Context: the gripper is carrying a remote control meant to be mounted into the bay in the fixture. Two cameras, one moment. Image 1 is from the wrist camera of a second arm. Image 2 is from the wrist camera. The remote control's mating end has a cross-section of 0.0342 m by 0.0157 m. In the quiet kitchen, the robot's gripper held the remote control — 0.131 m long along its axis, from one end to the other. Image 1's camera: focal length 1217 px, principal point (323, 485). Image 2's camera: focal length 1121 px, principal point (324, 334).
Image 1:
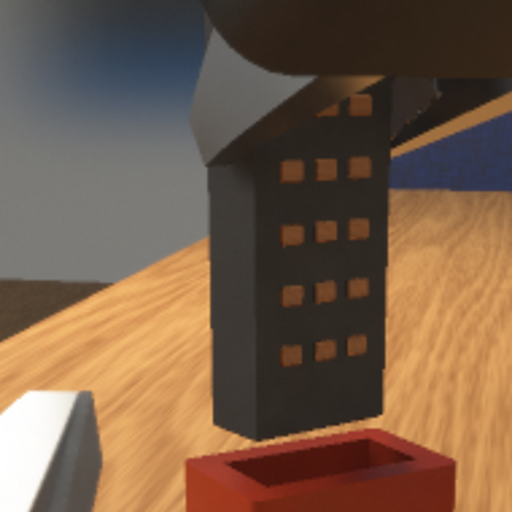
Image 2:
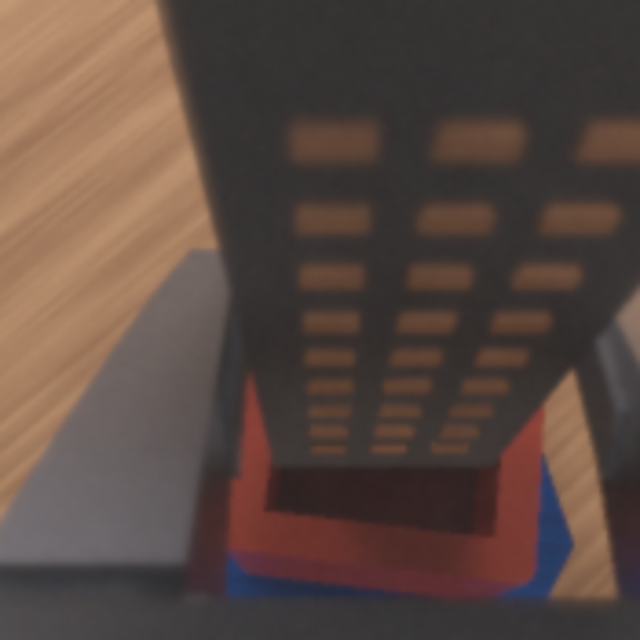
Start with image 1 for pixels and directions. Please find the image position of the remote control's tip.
(299, 421)

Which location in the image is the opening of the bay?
(321, 461)

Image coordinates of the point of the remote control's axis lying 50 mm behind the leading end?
(300, 182)

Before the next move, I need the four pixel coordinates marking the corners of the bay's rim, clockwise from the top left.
(222, 463), (368, 437), (417, 459), (266, 487)

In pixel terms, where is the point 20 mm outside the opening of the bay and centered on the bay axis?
(322, 369)

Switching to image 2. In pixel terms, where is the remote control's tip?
(382, 417)

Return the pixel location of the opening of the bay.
(384, 466)

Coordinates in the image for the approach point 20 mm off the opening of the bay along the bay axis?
(391, 443)

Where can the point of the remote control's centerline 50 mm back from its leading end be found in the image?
(403, 323)

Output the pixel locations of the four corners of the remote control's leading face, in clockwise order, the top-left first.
(279, 373), (484, 373), (487, 461), (278, 461)

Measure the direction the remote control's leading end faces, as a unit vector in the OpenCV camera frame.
[0.00, 0.29, 0.96]

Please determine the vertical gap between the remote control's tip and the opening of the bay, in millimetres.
7.3 mm

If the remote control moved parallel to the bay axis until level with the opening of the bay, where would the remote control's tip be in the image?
(380, 426)

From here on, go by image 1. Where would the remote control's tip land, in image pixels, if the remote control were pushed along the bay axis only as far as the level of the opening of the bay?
(299, 454)

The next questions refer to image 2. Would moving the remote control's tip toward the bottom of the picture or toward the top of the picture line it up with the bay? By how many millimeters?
Down, 6.7 mm

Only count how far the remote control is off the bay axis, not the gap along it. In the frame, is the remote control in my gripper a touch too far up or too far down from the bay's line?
up

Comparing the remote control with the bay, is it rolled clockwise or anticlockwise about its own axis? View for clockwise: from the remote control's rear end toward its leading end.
Anticlockwise

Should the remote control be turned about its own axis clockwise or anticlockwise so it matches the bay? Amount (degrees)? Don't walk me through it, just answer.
Clockwise, 7°

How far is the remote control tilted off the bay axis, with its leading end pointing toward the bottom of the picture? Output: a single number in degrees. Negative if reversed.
0

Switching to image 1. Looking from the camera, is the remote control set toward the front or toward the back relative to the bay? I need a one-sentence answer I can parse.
It is set toward the back.

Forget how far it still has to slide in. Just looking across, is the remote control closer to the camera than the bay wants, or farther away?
farther away
